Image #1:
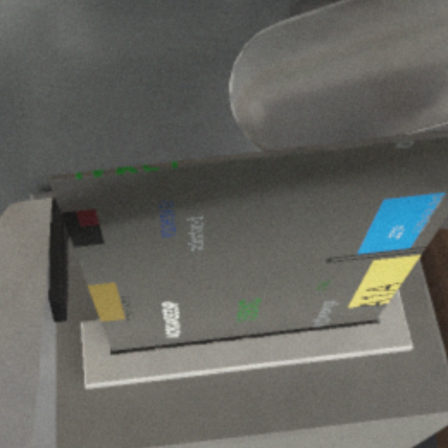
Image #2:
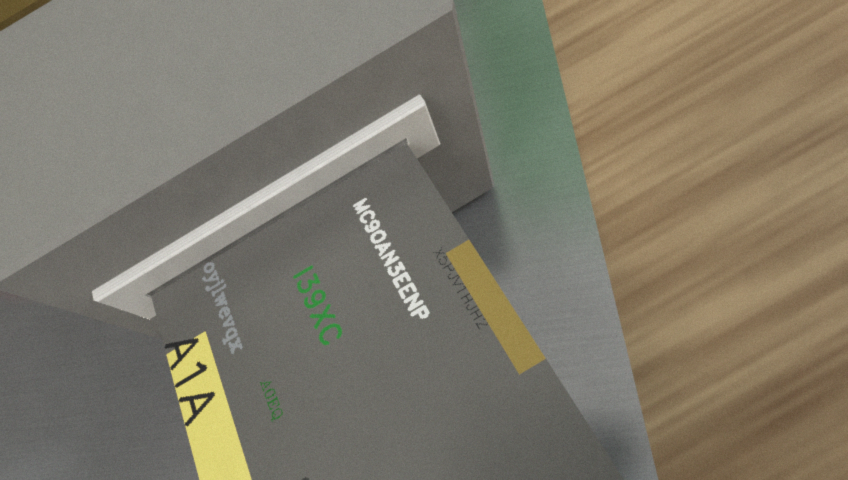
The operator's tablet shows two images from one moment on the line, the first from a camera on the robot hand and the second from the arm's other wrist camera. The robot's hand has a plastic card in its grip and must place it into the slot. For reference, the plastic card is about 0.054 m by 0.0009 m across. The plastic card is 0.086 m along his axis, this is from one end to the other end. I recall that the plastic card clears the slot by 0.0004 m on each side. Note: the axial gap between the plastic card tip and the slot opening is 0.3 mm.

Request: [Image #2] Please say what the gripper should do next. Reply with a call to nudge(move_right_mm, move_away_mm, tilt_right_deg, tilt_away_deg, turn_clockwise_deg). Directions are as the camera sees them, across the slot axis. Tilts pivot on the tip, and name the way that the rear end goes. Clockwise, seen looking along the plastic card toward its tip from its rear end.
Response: nudge(-0.1, -0.1, 0, 0, 0)
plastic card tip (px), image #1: (244, 333)
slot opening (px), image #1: (244, 334)
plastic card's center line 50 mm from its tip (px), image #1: (259, 252)
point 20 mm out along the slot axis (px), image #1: (249, 307)
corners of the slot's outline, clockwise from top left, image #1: (113, 345), (373, 314), (375, 322), (113, 354)
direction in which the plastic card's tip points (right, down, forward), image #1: [0.04, 0.51, 0.86]
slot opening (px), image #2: (278, 218)
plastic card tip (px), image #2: (279, 220)
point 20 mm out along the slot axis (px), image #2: (318, 309)
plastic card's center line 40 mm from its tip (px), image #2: (369, 423)
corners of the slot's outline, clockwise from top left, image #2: (149, 293), (403, 140), (405, 145), (156, 295)
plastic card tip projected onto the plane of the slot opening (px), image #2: (279, 218)
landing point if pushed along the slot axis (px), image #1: (244, 333)

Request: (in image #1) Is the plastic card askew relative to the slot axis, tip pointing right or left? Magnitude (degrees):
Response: 0 degrees
